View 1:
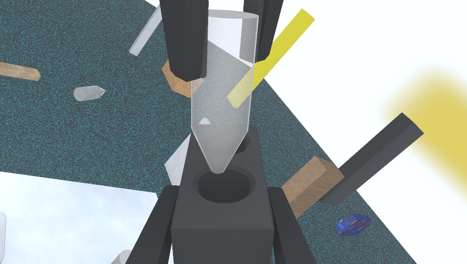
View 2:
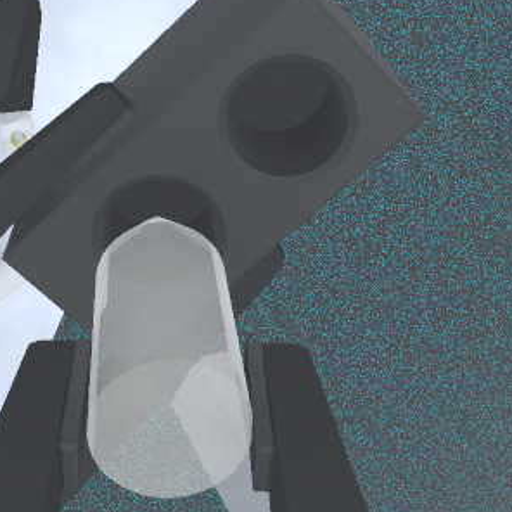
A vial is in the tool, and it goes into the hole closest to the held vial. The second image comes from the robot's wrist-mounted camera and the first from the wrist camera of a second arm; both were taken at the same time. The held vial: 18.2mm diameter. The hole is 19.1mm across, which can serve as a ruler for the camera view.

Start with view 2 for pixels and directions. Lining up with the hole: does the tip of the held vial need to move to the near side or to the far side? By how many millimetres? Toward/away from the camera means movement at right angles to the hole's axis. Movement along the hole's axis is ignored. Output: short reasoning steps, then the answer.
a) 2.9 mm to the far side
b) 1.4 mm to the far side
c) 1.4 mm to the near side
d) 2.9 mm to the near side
View 2: leading end at [157, 230], hole at [159, 237]
View 1: leading end at [217, 169], hole at [224, 181]
Let g be the gap along the axis, d the offset away from view 2's camera, and s the offset to the right in view 2
s ≈ -0.3 mm
In view 2 it looks -1.1 mm out along the axis: 0.43 g + 0.9 d = -1.1
In view 1 it looks 4.0 mm out along the axis: 0.79 g - 0.44 d + 0.42 s = 4.0
Solving: g = 3.6 mm, d = -2.9 mm
Answer: a

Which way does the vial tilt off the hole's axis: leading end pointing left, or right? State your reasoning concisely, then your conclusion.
Leading end at [157, 230]
50 mm back along its center line: [170, 428]
If it were straight, that would be at [151, 426]
The difference has a component of 19.3 px right
At about 9.15 px/mm, that's 19.3 / 9.15 = 2.1 mm
Its rear end leans asin(2.1 / 50) = 2° that way, so its leading end points left
Answer: left
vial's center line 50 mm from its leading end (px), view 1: [225, 15]
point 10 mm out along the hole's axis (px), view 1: [224, 157]
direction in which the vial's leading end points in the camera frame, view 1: [-0.06, 0.89, 0.45]
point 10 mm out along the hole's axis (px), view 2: [158, 266]
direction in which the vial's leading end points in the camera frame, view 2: [-0.07, -0.38, 0.92]
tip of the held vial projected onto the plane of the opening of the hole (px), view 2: [157, 220]
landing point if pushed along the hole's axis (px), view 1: [217, 178]

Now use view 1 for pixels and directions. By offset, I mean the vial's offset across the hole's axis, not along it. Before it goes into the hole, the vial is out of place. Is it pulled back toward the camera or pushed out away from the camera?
Pushed out
